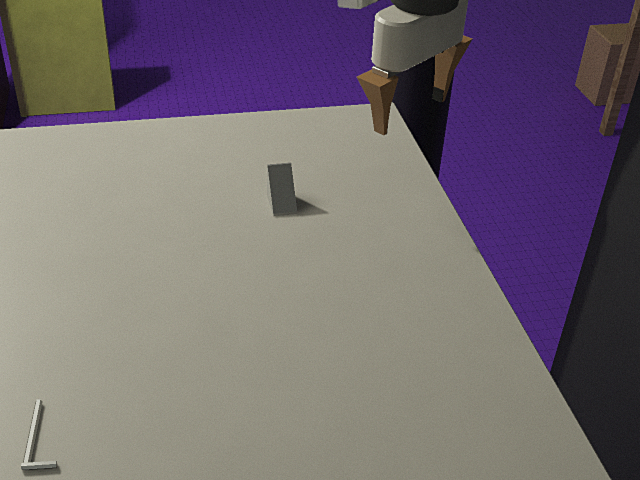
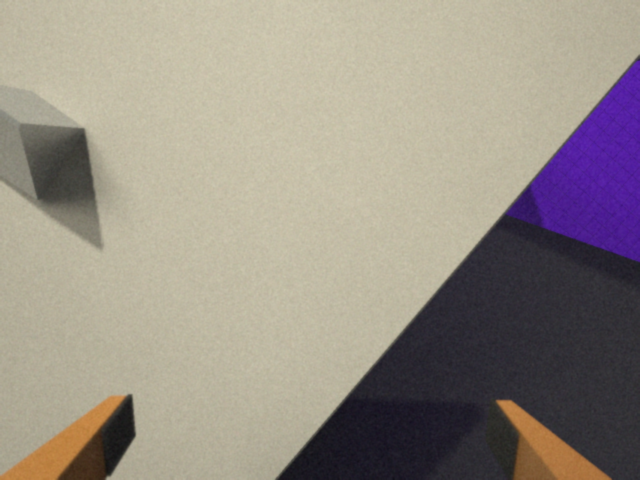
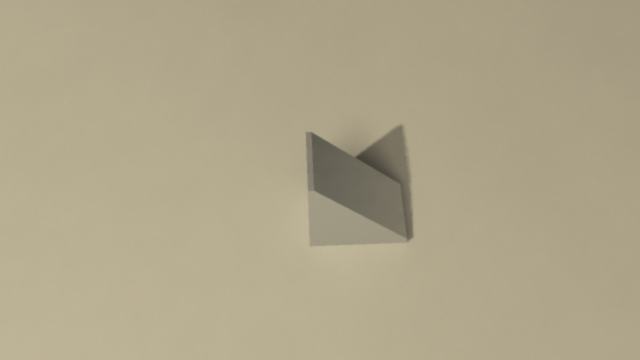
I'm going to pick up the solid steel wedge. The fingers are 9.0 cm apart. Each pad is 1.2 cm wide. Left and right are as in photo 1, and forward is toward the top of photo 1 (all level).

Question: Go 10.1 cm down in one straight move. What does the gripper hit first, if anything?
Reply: The table
